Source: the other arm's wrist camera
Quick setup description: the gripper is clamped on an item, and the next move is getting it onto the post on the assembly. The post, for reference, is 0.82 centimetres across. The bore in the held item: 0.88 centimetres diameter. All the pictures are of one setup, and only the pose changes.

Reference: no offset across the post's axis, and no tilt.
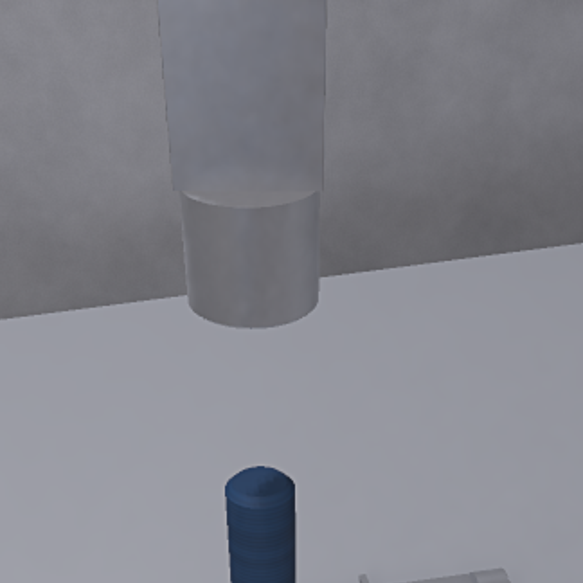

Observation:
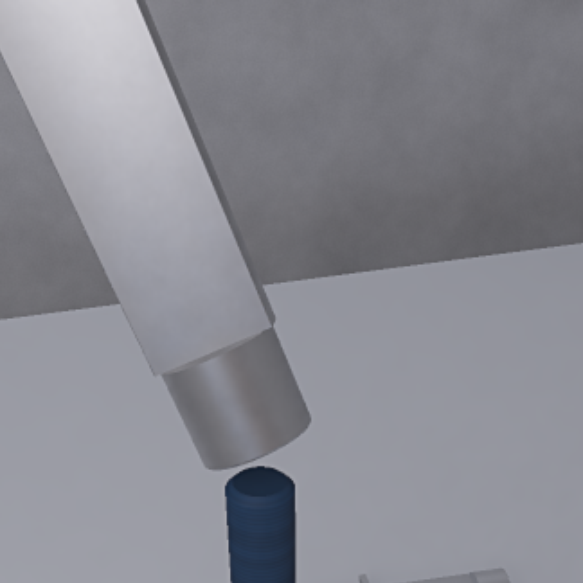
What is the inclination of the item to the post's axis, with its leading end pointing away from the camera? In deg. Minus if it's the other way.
-17
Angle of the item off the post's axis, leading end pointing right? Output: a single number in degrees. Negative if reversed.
22
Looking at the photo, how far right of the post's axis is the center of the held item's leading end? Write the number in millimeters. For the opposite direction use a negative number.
0.0

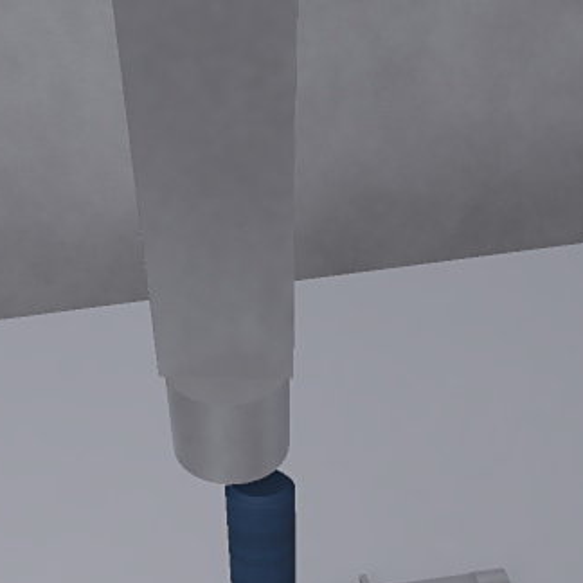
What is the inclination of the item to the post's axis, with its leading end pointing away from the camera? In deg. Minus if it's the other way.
11
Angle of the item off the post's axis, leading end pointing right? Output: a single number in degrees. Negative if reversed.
0
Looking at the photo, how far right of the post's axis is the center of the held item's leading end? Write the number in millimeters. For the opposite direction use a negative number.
-3.0

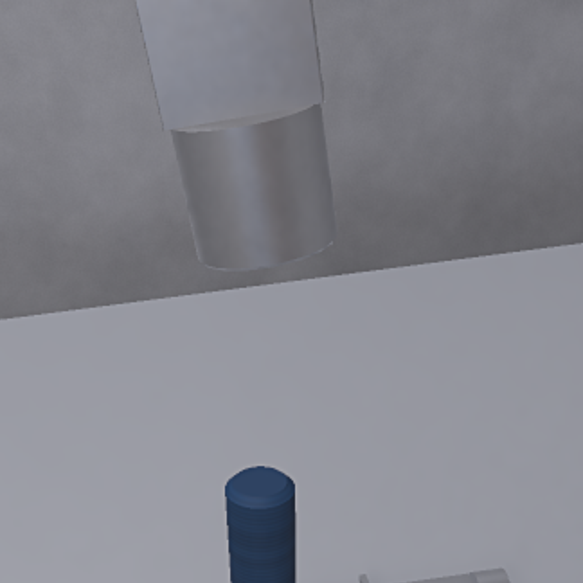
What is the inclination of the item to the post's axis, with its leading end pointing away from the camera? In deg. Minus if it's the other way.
-6
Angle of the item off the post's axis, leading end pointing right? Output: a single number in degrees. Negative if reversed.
9
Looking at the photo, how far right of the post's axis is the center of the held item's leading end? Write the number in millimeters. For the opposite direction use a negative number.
1.6

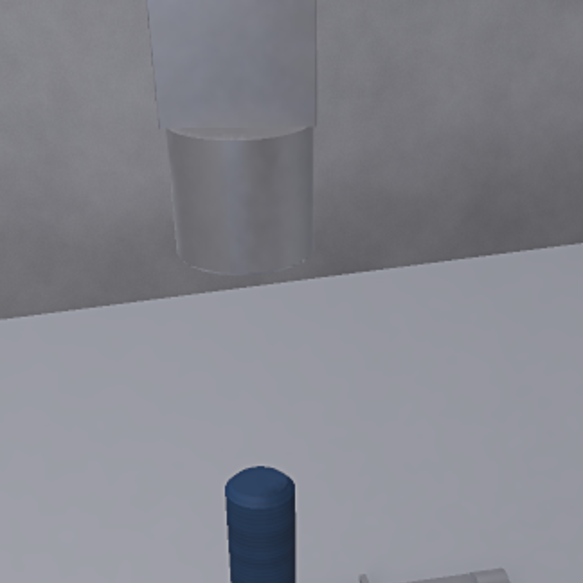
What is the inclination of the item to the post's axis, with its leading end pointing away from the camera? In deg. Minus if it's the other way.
-2
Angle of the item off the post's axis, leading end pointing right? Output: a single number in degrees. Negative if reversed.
1
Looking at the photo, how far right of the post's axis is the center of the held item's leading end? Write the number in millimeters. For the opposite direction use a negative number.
-0.6

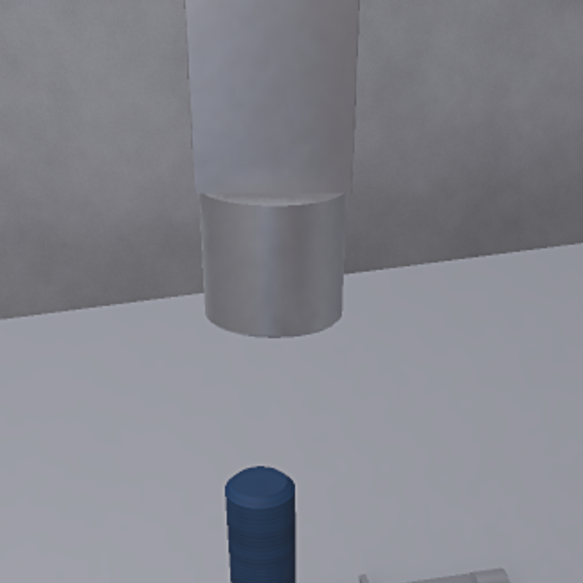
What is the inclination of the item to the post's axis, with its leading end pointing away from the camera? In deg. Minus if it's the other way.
-6
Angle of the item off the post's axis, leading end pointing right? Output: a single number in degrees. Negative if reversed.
-1
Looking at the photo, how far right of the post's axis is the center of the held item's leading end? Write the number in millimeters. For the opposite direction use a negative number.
2.0

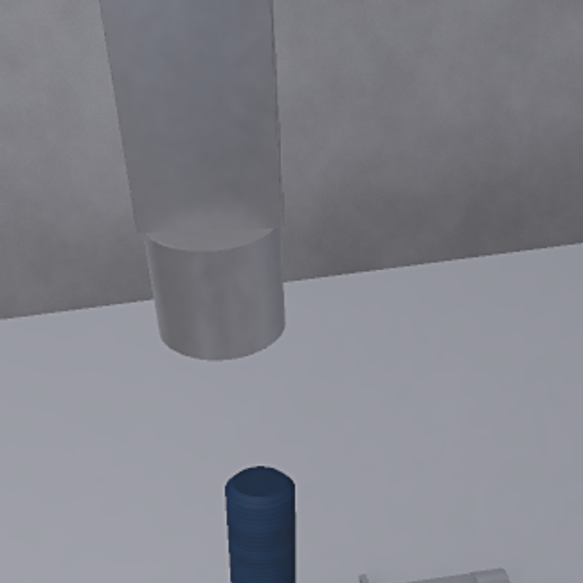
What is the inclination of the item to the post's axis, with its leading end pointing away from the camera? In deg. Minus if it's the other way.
4
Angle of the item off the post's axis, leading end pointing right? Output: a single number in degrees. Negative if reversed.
2
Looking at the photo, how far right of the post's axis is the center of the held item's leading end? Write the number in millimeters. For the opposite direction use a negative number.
-3.3
